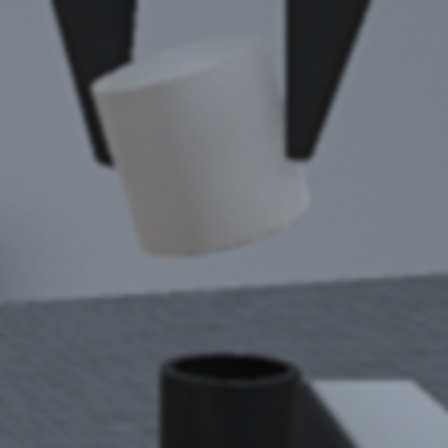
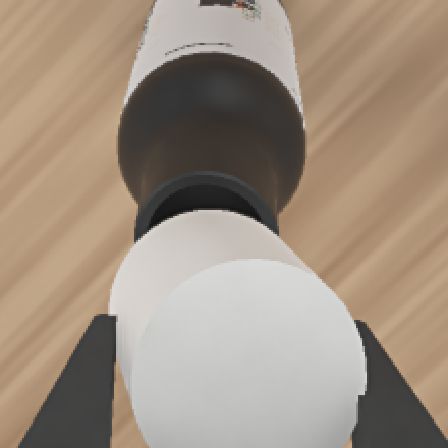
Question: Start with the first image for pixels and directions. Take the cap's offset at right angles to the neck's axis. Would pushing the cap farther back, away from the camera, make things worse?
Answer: No
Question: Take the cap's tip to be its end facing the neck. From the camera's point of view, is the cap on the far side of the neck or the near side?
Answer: The near side
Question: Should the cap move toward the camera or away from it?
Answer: away
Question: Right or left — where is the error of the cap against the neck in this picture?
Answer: Left
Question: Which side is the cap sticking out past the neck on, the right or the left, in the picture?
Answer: left
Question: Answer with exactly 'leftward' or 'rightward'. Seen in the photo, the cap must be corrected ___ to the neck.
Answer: rightward
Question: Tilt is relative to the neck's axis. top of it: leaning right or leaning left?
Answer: left
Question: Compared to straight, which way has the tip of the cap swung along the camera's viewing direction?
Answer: Away from the camera
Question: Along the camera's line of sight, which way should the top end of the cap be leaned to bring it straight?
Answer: Away from the camera
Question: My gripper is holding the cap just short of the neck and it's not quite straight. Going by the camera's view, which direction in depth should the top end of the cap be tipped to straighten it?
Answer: Away from the camera
